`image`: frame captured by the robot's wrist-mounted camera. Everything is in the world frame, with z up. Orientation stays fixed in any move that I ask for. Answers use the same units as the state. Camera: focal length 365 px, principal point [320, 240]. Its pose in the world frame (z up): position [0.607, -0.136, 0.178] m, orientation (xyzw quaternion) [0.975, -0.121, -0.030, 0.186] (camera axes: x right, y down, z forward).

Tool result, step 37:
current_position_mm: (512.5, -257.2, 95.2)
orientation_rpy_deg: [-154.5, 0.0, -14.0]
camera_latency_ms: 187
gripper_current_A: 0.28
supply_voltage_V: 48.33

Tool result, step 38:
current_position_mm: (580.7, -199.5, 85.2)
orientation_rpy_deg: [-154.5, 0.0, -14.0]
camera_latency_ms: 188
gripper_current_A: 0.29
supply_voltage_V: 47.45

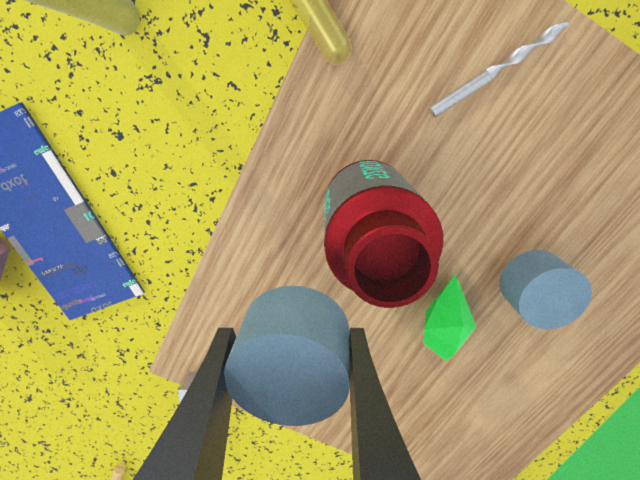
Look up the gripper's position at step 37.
(512.5, -257.2, 95.2)
